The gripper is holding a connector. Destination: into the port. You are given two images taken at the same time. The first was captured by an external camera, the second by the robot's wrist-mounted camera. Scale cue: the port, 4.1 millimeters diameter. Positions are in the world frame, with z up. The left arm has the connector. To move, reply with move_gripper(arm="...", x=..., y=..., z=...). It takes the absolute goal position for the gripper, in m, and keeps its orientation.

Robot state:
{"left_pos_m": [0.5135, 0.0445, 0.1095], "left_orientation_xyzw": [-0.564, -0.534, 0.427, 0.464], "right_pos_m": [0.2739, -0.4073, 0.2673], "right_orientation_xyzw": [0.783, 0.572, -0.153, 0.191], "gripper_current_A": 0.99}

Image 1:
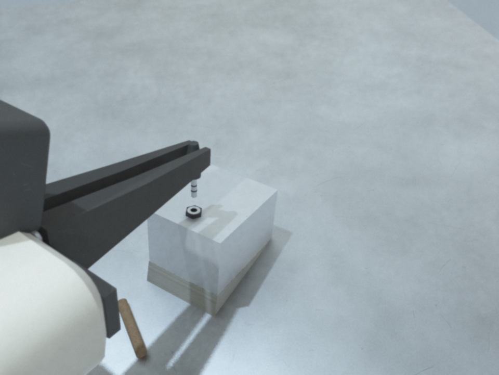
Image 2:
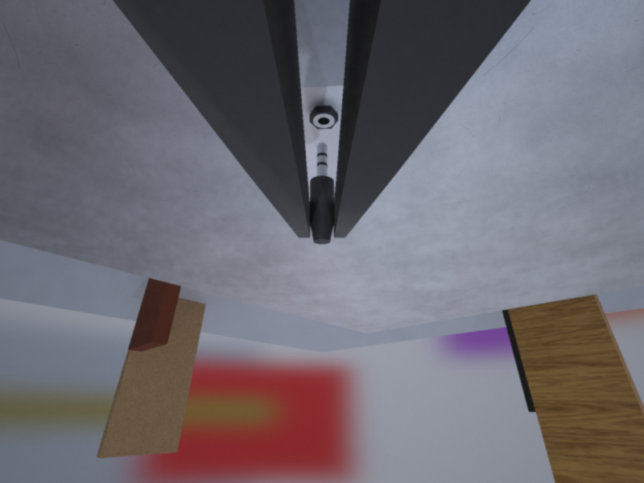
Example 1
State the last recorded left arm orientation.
[-0.564, -0.534, 0.427, 0.464]
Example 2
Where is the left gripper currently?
[0.5135, 0.0445, 0.1095]
